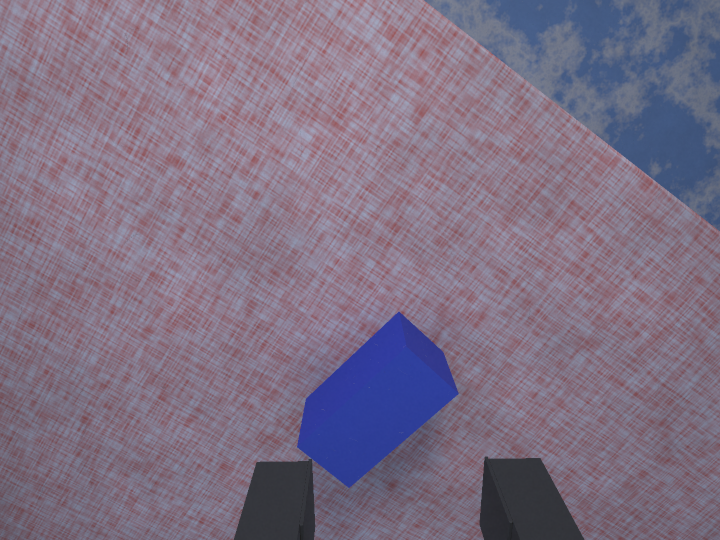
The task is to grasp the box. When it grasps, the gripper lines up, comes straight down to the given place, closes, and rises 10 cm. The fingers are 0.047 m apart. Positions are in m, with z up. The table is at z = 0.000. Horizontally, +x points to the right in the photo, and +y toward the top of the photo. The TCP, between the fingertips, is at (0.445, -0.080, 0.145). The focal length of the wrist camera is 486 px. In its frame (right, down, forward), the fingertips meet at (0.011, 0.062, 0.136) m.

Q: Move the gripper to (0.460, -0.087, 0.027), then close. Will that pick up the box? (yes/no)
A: no

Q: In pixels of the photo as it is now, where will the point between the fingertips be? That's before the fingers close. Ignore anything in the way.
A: (408, 335)
